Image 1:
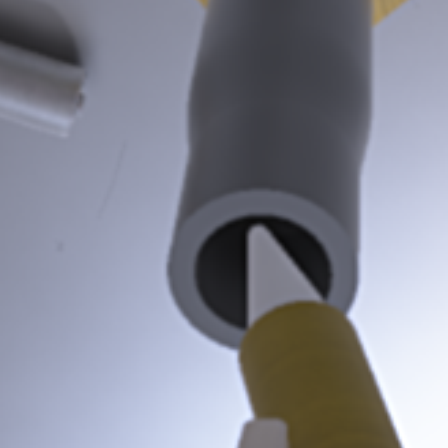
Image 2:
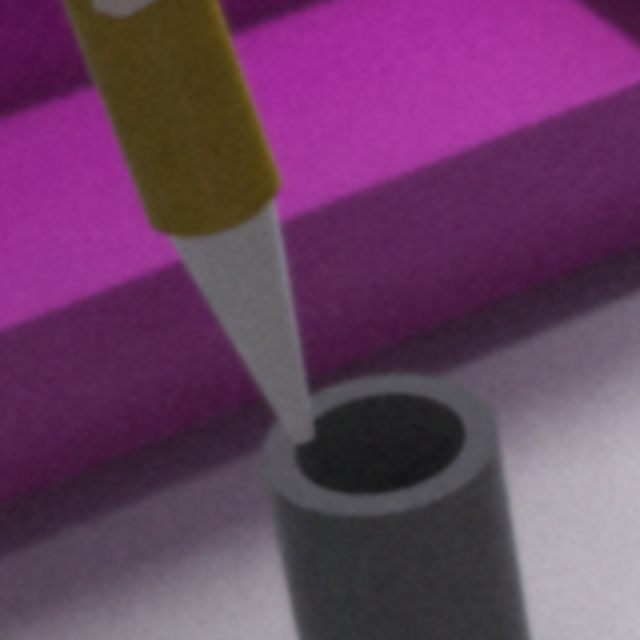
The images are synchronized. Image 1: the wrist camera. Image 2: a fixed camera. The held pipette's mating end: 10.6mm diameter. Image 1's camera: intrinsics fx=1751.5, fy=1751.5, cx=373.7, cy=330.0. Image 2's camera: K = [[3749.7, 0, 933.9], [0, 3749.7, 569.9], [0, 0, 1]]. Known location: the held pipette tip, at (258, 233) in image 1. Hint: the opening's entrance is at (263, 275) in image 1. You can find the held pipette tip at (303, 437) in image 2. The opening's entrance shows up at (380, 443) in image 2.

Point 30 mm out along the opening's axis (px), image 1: (248, 416)
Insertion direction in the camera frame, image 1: [0.00, -0.54, 0.84]
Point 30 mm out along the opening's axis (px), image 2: (333, 187)
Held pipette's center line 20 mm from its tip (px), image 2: (235, 256)
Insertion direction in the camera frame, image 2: [0.05, 0.78, 0.62]
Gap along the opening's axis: 6.9 mm
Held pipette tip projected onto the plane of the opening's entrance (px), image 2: (314, 494)
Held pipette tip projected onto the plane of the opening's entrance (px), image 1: (261, 205)
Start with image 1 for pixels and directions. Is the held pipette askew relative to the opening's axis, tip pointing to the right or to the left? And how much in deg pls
13° left
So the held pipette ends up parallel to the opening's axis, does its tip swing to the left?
No
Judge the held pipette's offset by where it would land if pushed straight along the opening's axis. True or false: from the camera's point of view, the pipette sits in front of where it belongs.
True
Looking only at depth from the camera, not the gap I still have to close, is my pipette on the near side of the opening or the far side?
It's on the near side.
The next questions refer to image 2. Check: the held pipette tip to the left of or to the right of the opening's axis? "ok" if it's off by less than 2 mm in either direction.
Left
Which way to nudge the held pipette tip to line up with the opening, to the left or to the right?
Right
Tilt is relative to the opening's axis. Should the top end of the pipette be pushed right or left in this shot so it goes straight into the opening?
Right.
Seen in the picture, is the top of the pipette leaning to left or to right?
left
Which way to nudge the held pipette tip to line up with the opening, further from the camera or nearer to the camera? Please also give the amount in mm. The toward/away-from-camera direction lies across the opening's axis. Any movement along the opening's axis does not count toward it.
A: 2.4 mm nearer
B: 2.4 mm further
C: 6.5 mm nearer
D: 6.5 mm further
D
